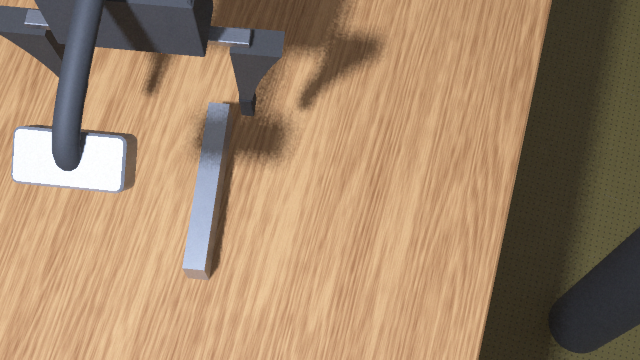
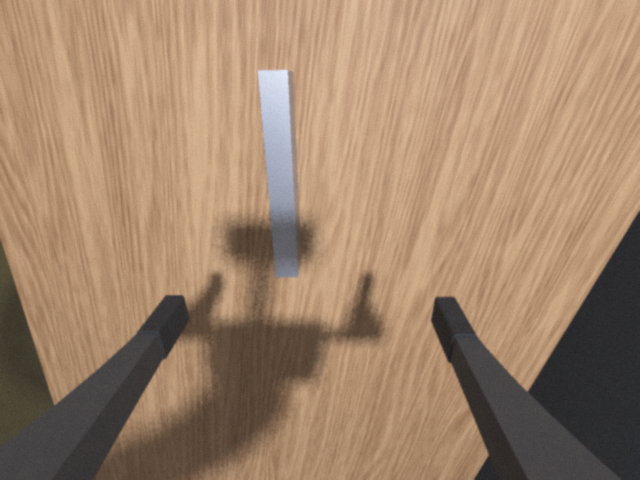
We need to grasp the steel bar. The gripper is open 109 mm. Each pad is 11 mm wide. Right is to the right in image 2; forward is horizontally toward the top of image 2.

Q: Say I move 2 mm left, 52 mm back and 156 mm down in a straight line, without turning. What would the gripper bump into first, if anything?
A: The table
